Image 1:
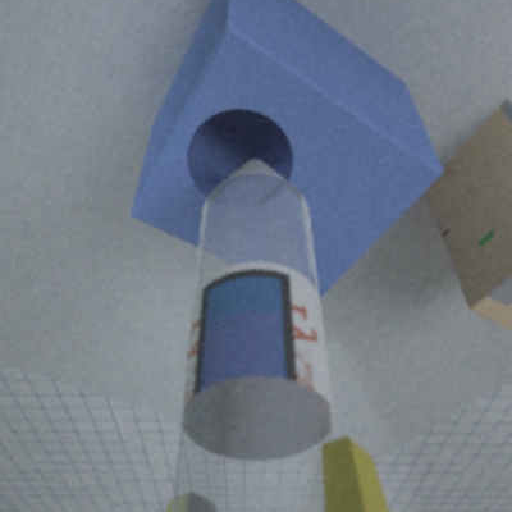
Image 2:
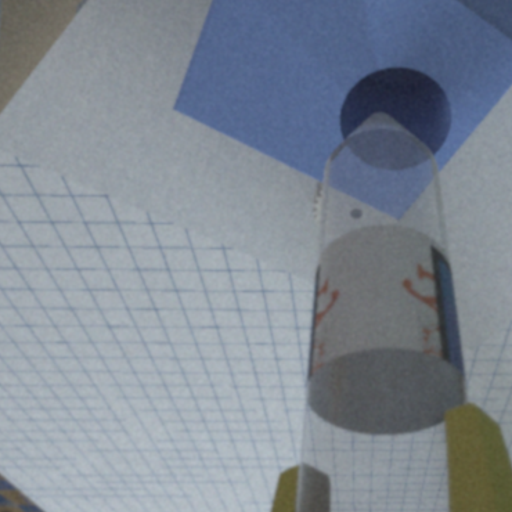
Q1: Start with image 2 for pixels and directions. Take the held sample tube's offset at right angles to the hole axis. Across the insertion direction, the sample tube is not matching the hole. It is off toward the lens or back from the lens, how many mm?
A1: Toward the lens, 1.3 mm.

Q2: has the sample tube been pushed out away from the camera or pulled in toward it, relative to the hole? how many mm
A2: pulled in toward the camera, 1.3 mm

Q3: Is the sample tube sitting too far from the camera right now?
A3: No

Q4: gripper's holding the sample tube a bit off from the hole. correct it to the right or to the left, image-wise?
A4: to the right

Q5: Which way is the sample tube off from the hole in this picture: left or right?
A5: left

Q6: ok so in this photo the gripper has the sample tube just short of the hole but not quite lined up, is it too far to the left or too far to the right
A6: too far to the left
